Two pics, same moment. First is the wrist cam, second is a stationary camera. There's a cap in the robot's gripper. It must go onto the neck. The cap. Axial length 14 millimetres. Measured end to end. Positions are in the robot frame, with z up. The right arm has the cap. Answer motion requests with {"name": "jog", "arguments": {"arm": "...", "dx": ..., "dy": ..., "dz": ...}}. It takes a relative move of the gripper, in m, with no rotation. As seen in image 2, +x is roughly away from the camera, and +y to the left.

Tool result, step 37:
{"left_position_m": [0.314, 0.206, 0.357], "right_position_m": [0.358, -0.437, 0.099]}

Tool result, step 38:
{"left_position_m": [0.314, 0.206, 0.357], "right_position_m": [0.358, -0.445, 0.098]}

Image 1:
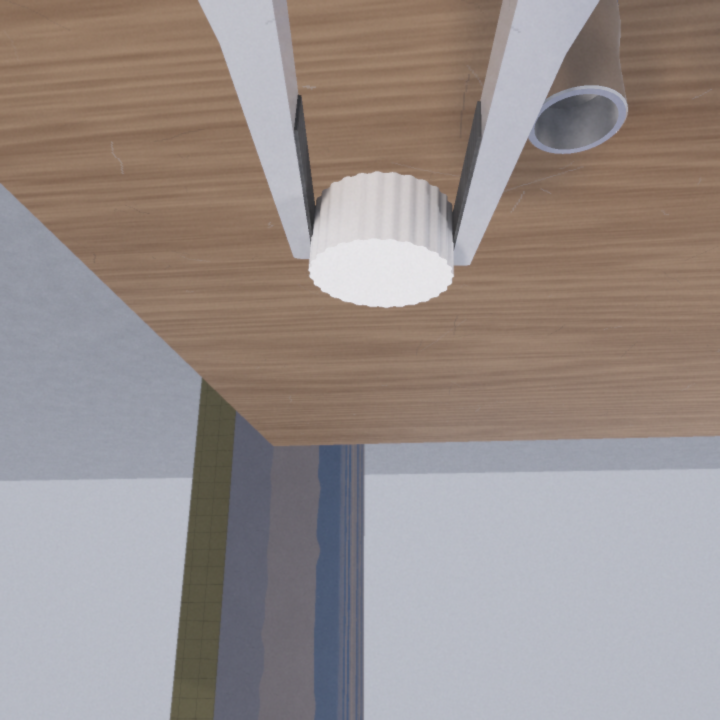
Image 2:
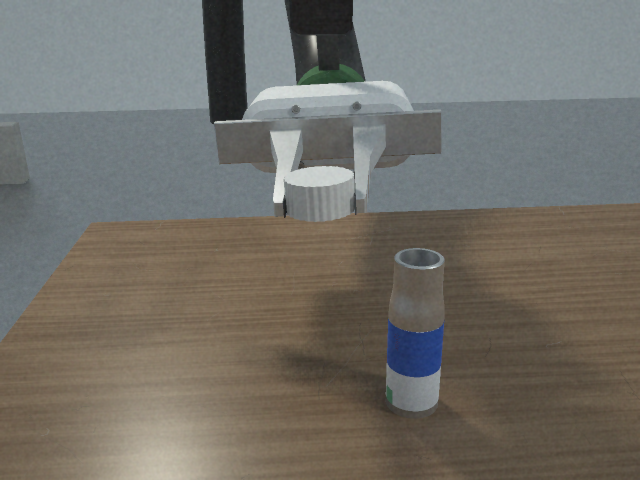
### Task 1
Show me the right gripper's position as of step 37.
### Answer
[0.358, -0.437, 0.099]
